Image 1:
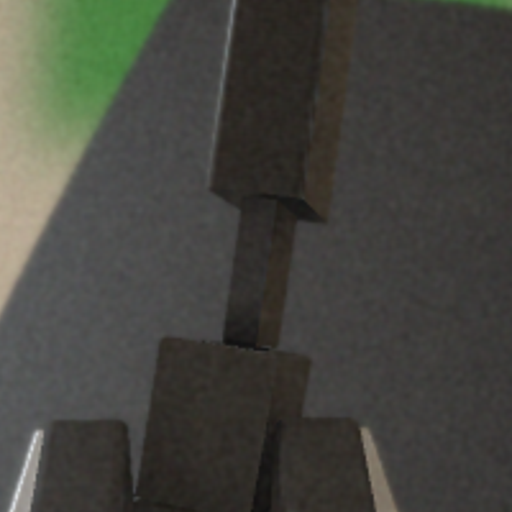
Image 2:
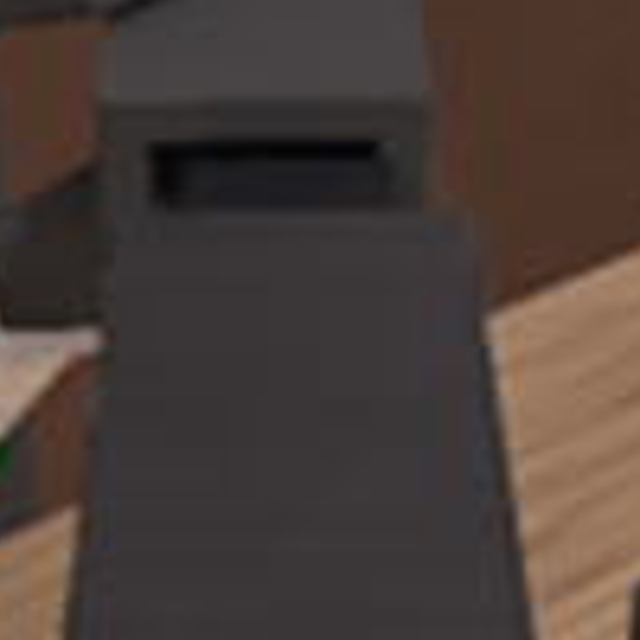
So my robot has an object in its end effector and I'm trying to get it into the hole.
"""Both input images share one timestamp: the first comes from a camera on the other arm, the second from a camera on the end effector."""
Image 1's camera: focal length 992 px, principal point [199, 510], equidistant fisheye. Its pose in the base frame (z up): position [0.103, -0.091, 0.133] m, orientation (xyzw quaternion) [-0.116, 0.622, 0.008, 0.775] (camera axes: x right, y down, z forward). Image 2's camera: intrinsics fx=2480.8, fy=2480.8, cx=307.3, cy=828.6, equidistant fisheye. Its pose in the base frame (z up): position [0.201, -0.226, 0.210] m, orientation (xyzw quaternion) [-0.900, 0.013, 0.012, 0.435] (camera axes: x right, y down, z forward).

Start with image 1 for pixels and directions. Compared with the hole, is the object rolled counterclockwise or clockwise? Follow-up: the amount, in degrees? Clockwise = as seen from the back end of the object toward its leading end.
counterclockwise, 1°
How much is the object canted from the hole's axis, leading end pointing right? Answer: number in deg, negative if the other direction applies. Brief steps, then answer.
Leading end at [251, 345]
30 mm back along its center line: [293, 53]
If it were straight, that would be at [300, 54]
The difference has a component of 7.8 px left
At about 10.03 px/mm, that's 7.8 / 10.03 = 0.8 mm
Its back end leans asin(0.8 / 30) = 2° that way, so its leading end points right
Answer: +2
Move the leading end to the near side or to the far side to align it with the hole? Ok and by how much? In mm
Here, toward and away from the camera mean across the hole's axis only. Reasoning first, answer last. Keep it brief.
Image 1: leading end at [251, 345], hole at [243, 346]
Image 2: leading end at [292, 184], hole at [263, 176]
Let g be the gap along the axis, d the offset away from image 1's camera, and s the offset to the right in image 1
s ≈ 0.8 mm
In image 1 it looks 0.3 mm out along the axis: 1.0 g + 0.03 d = 0.3
In image 2 it looks 1.7 mm across the axis (right is positive): 0.97 d + 0.22 s = 1.7
Solving: g = 0.3 mm, d = 1.6 mm
Answer: near side, 1.6 mm
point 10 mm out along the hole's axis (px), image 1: [260, 245]
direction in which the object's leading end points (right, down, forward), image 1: [-0.14, 0.97, 0.19]
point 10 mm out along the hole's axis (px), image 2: [263, 252]
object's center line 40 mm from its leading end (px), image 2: [296, 539]
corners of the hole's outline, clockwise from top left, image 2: [144, 139], [382, 138], [380, 214], [147, 215]
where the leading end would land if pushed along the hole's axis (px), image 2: [292, 183]
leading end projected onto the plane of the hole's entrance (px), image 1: [251, 347]
